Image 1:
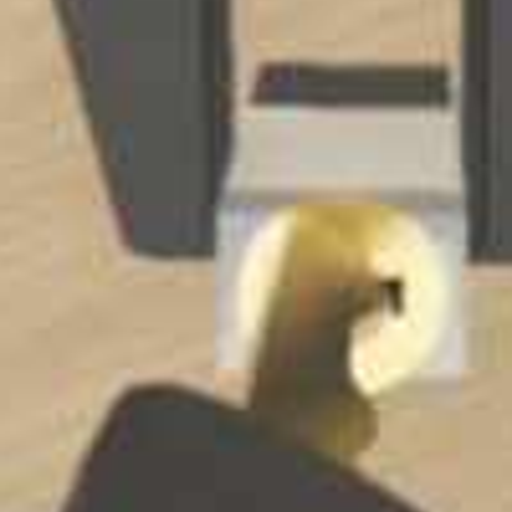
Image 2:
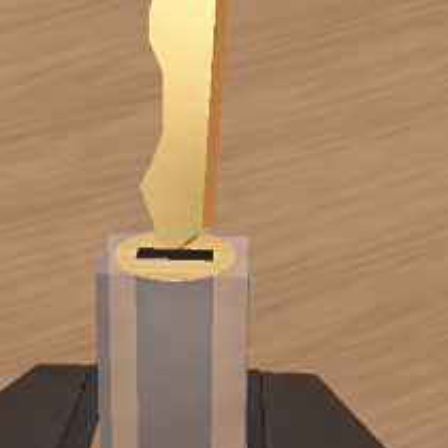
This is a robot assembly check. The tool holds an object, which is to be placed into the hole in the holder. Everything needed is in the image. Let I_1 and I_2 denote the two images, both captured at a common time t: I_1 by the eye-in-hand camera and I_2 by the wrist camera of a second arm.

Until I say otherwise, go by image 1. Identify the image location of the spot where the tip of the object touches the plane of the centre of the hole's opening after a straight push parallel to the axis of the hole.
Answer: x=339, y=244
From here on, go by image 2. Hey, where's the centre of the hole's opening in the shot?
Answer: x=174, y=254
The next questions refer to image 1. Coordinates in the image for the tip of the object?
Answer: x=338, y=256
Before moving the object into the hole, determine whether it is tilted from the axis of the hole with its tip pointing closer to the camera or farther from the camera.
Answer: Closer
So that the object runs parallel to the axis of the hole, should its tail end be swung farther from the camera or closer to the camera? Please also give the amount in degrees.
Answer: 6° closer
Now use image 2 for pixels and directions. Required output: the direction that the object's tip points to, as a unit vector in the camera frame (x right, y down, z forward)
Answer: [-0.05, 0.98, 0.17]
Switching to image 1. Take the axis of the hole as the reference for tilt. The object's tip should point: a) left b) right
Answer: a
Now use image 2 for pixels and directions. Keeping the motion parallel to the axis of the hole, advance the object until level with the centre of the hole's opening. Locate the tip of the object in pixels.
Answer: x=174, y=267
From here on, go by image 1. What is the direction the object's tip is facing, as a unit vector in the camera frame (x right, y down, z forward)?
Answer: [0.13, -0.19, 0.97]
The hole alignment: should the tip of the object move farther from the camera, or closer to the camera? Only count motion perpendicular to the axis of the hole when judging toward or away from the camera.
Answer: Farther
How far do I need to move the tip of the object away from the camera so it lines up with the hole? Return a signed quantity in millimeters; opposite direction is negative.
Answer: 4
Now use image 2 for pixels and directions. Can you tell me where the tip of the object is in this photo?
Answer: x=174, y=243
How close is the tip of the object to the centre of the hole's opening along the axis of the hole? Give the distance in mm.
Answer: 3 mm
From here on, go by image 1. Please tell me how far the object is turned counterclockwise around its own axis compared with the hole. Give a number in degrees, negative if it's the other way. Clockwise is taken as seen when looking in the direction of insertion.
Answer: -29
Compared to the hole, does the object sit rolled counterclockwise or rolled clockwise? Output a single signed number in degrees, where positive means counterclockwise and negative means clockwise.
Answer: -29
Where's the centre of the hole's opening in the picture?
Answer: x=341, y=294
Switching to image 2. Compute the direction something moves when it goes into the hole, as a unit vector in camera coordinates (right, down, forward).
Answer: [0.01, 0.97, 0.26]
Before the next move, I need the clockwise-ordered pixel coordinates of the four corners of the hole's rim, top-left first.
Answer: x=137, y=247, x=213, y=250, x=213, y=261, x=135, y=259
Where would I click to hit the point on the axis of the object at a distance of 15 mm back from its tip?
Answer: x=180, y=118
